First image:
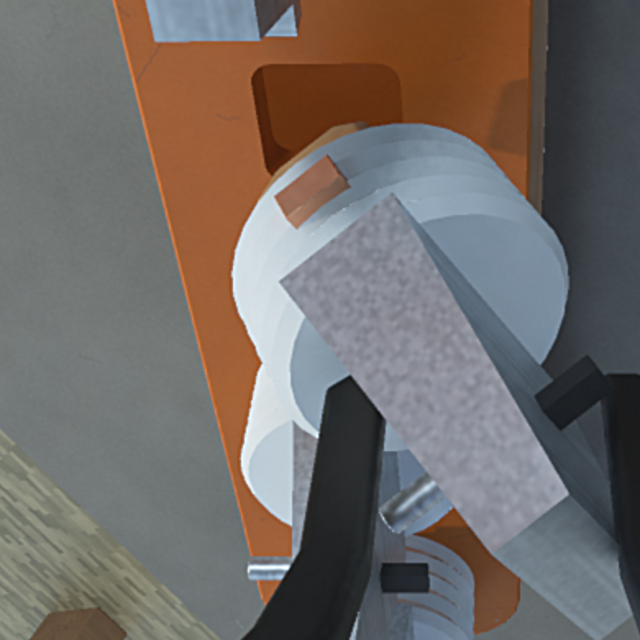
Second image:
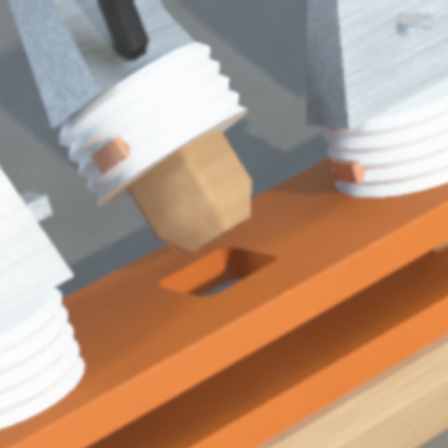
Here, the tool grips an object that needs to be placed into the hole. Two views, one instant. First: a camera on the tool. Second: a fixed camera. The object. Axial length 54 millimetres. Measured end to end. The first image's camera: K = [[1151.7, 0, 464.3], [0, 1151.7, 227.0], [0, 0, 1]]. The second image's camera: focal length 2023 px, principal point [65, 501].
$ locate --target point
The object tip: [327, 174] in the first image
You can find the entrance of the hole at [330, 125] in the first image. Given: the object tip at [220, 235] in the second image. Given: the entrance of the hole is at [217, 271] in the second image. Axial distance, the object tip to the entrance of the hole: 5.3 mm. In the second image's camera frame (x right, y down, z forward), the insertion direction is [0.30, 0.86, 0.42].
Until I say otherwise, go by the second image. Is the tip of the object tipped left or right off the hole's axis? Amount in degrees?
right, 15°
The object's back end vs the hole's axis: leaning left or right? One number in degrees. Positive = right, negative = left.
-15
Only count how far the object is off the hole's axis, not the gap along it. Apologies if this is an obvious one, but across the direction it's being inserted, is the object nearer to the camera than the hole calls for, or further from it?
further
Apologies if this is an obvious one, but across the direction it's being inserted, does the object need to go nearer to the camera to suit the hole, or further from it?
nearer
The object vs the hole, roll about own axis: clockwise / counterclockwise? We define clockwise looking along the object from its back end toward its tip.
counterclockwise
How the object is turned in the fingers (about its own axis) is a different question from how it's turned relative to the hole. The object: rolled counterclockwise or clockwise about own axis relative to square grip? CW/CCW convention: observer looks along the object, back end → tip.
counterclockwise
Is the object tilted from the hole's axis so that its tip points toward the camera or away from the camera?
toward
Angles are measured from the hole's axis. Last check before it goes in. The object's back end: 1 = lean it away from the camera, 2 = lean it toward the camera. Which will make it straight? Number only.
2
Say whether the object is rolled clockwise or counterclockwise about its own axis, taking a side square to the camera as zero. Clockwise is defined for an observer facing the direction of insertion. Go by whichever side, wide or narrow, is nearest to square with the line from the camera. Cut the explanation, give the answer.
clockwise
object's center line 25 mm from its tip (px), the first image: [422, 321]
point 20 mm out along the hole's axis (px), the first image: [308, 252]
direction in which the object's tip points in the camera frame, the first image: [-0.42, -0.55, 0.72]
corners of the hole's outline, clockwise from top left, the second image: [153, 284], [225, 245], [282, 257], [208, 298]
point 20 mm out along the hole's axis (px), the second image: [183, 156]
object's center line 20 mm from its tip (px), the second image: [154, 128]
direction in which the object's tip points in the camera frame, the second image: [0.53, 0.85, 0.04]
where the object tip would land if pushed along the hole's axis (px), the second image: [229, 265]
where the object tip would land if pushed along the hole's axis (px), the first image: [332, 143]
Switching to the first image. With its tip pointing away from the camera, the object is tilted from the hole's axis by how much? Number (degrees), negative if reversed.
9
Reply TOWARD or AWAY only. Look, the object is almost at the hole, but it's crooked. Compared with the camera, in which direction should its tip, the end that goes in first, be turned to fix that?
TOWARD
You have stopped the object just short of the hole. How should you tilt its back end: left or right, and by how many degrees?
Left, 25°
